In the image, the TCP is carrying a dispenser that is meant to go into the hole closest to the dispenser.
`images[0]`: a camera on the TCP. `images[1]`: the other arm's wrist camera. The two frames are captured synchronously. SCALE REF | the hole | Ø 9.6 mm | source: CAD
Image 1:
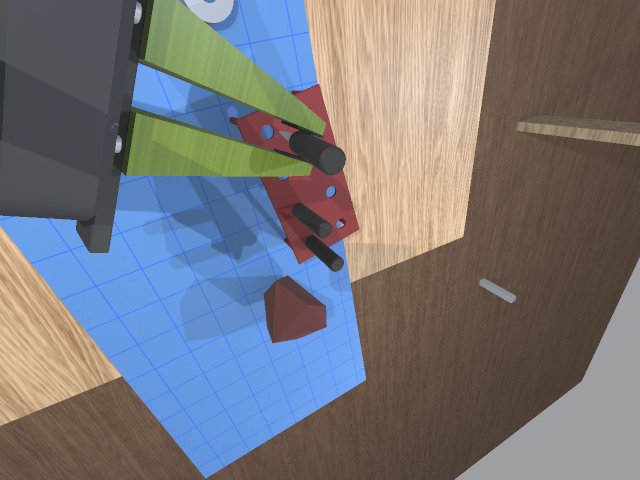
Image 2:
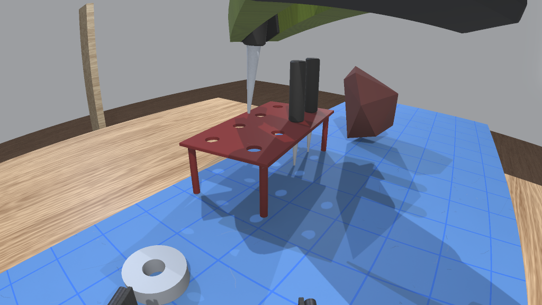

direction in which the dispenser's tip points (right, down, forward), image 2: [-0.09, 0.89, 0.45]
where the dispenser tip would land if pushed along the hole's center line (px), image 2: [249, 149]
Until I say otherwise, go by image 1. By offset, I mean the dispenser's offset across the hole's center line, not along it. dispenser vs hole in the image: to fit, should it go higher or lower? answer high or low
low
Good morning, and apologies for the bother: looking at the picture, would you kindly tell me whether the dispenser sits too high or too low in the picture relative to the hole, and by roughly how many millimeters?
Too high, by 3.0 mm
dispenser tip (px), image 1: [280, 131]
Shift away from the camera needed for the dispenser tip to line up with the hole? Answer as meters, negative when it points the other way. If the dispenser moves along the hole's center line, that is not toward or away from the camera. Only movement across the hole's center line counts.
0.0000
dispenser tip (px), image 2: [248, 113]
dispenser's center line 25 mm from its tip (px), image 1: [291, 138]
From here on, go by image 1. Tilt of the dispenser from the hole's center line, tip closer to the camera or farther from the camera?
farther
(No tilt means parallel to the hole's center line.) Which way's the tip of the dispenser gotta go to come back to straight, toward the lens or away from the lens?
Toward
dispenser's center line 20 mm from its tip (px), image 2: [251, 78]
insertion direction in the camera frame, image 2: [-0.01, 0.92, 0.40]
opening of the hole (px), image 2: [254, 148]
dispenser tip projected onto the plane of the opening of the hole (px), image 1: [268, 127]
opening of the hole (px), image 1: [267, 132]
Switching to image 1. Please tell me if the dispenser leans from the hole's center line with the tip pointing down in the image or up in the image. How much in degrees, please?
3.2° up
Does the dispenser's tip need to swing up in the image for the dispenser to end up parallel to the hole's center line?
no
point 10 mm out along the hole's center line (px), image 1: [272, 134]
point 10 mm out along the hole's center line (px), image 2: [253, 132]
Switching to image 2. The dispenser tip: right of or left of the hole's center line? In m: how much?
0.0029 m left
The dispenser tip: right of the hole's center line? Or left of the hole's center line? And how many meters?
0.0029 m left
